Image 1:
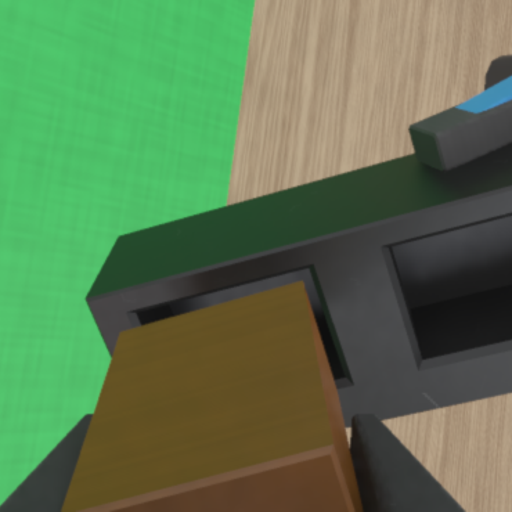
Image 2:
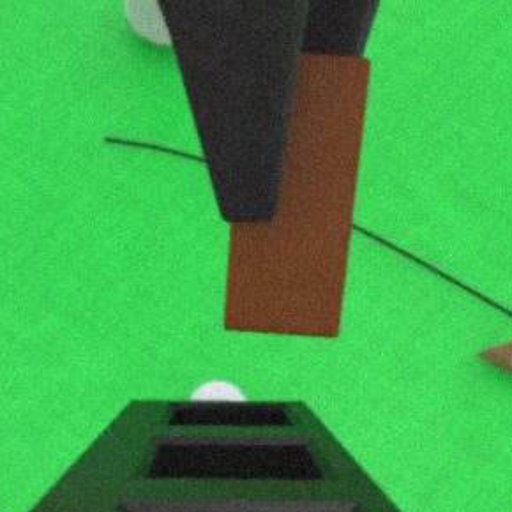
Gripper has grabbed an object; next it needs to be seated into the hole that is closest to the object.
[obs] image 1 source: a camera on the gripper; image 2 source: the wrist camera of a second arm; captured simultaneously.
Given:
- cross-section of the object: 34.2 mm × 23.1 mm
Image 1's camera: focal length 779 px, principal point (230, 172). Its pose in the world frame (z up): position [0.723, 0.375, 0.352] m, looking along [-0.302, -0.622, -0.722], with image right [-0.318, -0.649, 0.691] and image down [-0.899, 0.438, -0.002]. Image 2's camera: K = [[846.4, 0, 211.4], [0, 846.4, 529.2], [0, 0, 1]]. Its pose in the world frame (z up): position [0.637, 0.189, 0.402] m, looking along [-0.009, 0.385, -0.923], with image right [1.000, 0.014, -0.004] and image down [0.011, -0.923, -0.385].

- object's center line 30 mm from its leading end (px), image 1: (226, 462)
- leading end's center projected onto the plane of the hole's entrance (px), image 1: (238, 305)
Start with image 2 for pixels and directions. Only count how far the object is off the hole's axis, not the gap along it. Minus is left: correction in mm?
-10.1 mm
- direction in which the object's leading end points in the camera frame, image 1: [0.02, -0.26, 0.96]
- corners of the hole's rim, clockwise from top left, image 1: (134, 316), (308, 271), (346, 381), (178, 419)
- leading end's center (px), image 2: (277, 324)
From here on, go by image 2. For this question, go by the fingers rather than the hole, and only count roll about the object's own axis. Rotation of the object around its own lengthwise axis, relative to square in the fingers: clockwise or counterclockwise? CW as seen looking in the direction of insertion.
counterclockwise
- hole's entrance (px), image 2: (229, 413)
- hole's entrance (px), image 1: (240, 348)
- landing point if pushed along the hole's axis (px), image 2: (274, 415)
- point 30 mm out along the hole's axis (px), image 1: (226, 444)
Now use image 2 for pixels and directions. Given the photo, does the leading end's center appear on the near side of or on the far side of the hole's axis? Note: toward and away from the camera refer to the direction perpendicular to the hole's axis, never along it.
near side
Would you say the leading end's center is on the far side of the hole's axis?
no
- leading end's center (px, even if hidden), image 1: (229, 360)
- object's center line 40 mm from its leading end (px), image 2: (295, 121)
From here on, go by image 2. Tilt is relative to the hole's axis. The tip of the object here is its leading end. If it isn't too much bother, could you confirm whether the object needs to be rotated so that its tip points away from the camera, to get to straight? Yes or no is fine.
No
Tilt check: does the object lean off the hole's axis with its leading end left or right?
left
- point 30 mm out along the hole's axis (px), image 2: (231, 275)
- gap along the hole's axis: 19.9 mm
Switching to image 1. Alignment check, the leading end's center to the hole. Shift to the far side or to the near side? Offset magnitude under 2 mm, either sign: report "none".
far side
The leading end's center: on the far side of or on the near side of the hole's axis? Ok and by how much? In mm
near side, 10.3 mm
